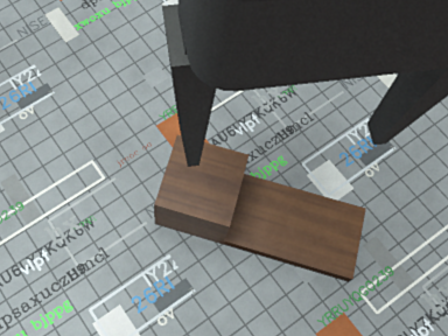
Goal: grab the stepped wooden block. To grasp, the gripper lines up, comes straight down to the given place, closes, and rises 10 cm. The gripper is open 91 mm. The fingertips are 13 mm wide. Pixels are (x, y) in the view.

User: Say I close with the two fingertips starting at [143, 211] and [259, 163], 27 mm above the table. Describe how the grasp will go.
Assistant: It's held firmly, and lifts cleanly.
